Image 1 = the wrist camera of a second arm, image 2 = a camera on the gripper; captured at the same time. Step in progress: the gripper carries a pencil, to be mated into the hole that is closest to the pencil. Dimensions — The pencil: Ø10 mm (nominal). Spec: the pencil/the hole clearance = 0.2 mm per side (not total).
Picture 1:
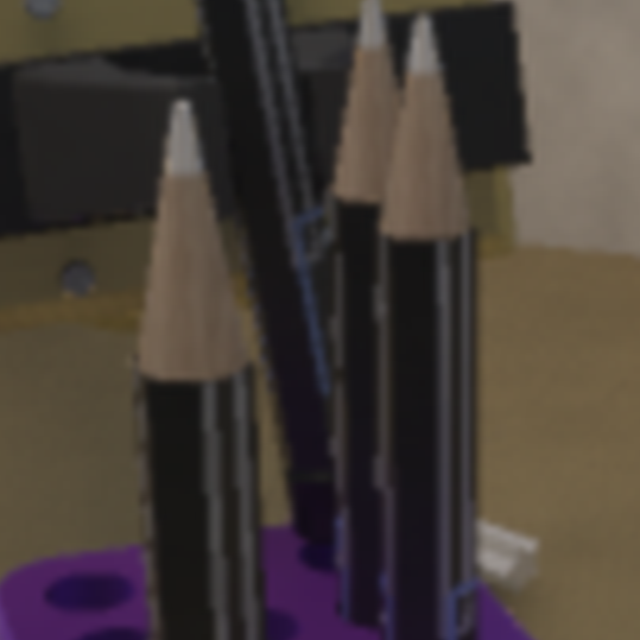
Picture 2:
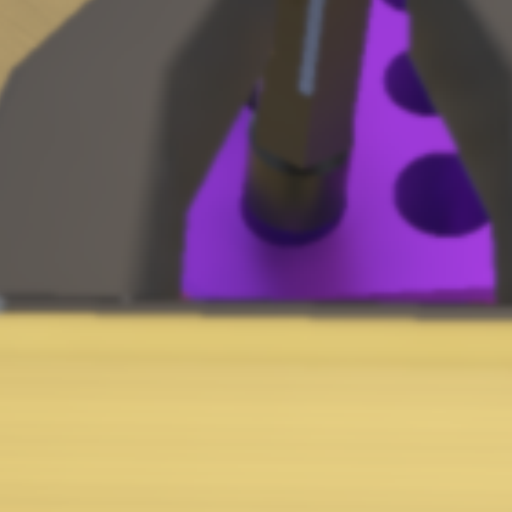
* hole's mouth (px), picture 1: (341, 554)
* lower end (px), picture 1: (336, 529)
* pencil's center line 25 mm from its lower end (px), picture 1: (299, 330)
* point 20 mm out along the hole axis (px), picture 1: (337, 392)
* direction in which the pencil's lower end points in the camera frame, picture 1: [0.15, 0.94, 0.31]
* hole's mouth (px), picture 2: (293, 201)
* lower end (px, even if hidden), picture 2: (293, 195)
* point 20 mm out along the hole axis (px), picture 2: (279, 52)
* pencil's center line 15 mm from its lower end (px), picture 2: (307, 83)
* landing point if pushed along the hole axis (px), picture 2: (295, 213)
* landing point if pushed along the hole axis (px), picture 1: (336, 550)
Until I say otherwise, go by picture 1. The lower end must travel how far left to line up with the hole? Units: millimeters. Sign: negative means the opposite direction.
-0.6
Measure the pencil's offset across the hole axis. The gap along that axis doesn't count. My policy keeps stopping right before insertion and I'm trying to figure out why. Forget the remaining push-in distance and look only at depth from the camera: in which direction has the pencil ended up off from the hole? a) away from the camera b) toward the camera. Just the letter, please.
a
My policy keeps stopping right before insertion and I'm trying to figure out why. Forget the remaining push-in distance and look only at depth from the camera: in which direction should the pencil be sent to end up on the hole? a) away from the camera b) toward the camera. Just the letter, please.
b
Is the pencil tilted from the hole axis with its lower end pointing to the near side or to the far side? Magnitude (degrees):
2° to the far side
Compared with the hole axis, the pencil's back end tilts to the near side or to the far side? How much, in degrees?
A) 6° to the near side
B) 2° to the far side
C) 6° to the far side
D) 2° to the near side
D
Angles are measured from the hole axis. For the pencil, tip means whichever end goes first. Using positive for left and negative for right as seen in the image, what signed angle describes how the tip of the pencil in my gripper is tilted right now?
-8°
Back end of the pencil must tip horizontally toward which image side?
Right
